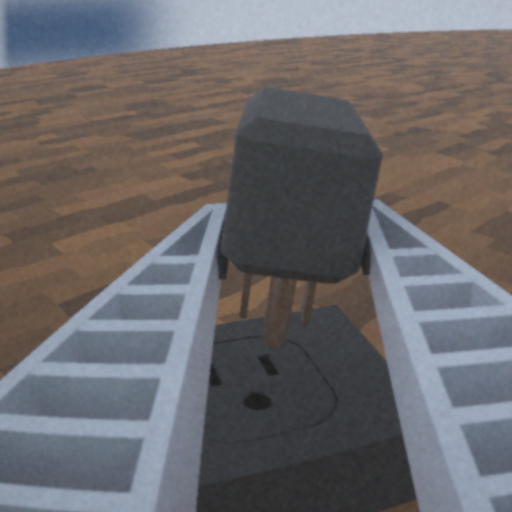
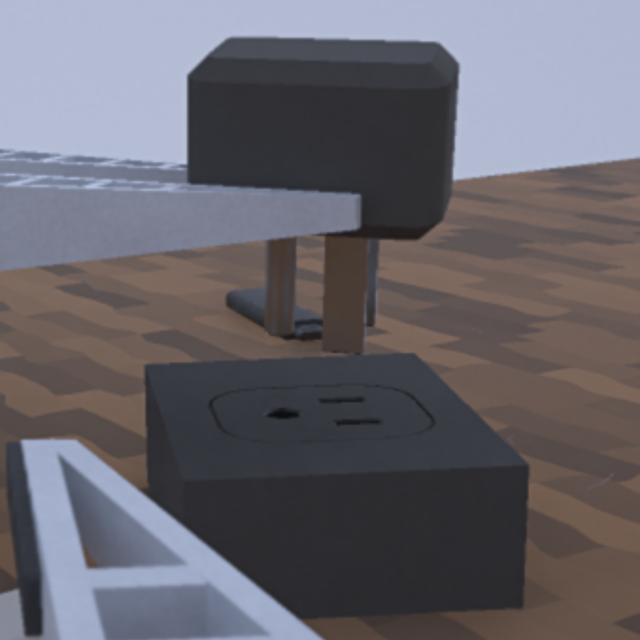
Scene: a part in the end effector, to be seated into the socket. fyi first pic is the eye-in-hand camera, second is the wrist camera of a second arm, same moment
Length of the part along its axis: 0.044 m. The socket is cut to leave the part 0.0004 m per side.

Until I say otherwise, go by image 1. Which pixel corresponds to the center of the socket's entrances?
(248, 383)
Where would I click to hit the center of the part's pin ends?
(274, 328)
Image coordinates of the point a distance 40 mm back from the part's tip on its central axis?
(305, 132)
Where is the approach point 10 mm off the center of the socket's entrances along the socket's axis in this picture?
(248, 344)
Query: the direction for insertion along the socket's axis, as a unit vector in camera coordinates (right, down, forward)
[-0.07, 0.94, 0.33]
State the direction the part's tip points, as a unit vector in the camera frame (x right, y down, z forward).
[-0.18, 0.94, 0.27]
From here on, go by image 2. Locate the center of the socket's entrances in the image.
(319, 411)
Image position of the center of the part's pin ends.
(316, 335)
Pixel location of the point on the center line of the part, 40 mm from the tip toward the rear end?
(323, 80)
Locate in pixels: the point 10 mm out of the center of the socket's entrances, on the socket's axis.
(319, 351)
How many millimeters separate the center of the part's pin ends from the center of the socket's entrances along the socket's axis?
14 mm
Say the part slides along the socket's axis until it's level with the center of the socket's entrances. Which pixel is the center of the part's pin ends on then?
(315, 421)
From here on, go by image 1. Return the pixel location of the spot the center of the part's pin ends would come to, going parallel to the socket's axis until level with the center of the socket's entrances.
(273, 383)
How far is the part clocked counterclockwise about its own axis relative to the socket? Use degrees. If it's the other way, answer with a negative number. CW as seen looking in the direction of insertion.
-20.1
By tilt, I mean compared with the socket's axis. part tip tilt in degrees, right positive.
-6.7
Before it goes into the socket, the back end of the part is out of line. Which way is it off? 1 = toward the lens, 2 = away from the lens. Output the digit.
2
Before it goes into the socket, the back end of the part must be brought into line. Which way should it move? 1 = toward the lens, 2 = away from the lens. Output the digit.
1
